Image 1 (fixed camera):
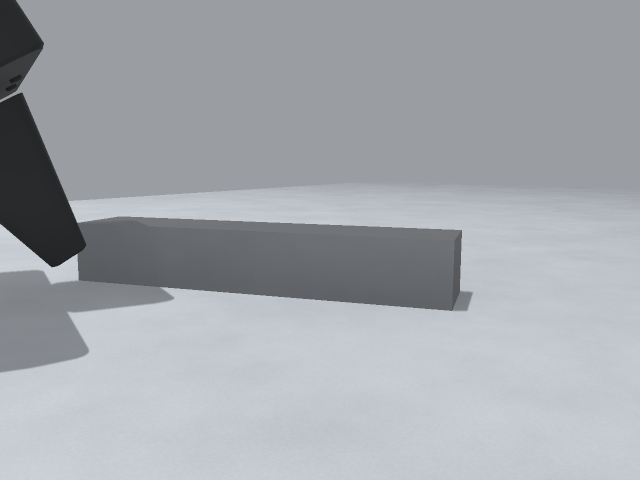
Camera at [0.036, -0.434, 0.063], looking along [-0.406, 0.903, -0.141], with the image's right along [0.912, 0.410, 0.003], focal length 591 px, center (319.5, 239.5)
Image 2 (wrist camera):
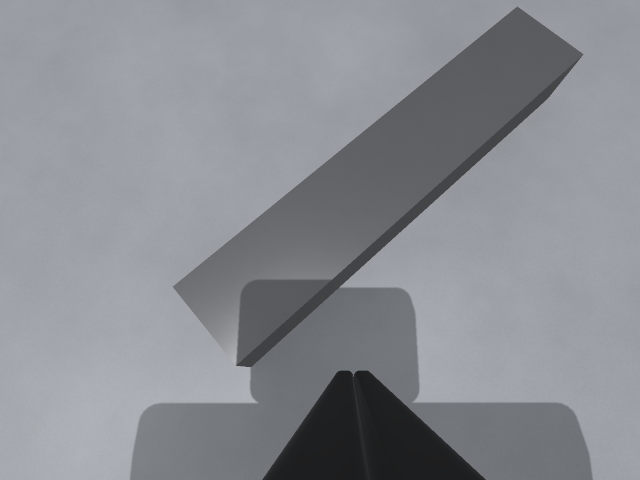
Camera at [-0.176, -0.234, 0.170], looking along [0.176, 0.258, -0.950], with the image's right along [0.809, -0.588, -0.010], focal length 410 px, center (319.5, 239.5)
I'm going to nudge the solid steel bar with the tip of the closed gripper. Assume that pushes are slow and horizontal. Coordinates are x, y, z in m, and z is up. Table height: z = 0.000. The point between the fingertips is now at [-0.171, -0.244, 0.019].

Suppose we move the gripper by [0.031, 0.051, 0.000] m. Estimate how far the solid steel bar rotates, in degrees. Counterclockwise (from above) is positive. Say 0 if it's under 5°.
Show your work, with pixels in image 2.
The push goes from [353, 391] to [337, 228].
In image 2, it goes mostly up.
The center of mass is at [391, 177]. Projected to the push's height, it's at [392, 172].
The push's line passes left of the center of mass.
Pushing up, left of the center of mass, turns it clockwise.
Answer: -13

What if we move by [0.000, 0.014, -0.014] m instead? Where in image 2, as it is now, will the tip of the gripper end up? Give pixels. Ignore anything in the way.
[328, 358]

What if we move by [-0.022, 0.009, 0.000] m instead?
[284, 408]

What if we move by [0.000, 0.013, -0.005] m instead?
[330, 359]

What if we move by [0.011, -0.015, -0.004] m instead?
[402, 407]

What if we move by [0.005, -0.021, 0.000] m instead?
[401, 436]

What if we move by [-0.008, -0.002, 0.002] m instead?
[339, 410]

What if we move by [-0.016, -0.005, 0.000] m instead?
[324, 432]
